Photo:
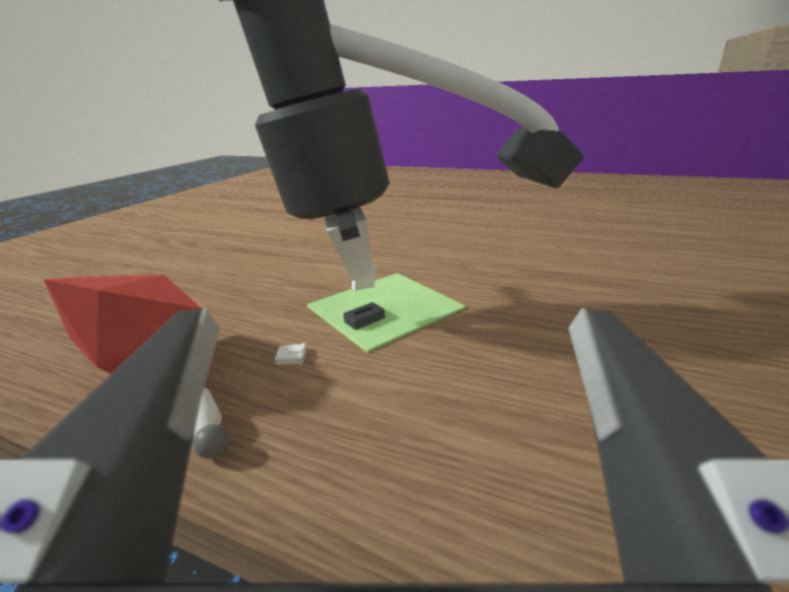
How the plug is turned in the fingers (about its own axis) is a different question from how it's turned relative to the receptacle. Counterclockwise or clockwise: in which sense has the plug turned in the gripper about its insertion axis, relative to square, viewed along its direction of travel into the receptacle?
Counterclockwise

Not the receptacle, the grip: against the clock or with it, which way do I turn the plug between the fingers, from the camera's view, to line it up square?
with

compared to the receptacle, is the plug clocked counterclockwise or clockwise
clockwise

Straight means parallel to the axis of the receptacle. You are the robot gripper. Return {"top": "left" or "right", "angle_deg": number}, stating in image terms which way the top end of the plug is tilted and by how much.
{"top": "right", "angle_deg": 6}

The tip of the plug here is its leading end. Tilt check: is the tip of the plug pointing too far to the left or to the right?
left
